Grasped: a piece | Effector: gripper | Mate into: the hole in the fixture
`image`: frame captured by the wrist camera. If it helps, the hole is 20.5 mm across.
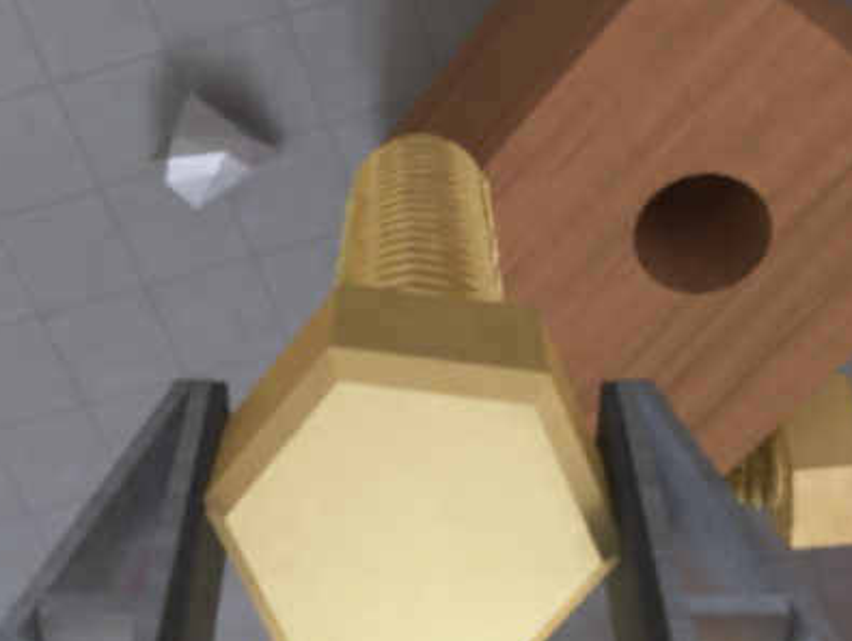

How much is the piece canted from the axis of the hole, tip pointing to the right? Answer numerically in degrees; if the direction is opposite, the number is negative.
-1

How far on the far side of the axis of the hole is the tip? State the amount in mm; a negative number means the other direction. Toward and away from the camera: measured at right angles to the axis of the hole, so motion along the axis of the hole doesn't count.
-17

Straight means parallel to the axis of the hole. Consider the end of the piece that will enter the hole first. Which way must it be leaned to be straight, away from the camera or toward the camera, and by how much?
Toward the camera, 8°

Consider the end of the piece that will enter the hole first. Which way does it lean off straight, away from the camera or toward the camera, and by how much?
Away from the camera, 8°

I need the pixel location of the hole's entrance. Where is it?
(702, 234)

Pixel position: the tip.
(419, 197)

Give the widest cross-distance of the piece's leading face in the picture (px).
127

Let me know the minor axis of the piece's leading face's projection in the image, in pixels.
119

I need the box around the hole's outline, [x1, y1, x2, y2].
[633, 172, 771, 294]

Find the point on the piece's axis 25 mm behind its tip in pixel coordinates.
(418, 265)

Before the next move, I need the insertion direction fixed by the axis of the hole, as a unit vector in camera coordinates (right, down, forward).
[0.00, -0.42, 0.91]

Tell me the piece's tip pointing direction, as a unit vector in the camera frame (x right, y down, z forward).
[0.01, -0.28, 0.96]

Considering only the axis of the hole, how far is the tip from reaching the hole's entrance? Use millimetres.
4 mm

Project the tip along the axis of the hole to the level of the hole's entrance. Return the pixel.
(419, 185)

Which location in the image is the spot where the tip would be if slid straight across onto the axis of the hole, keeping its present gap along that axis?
(707, 247)
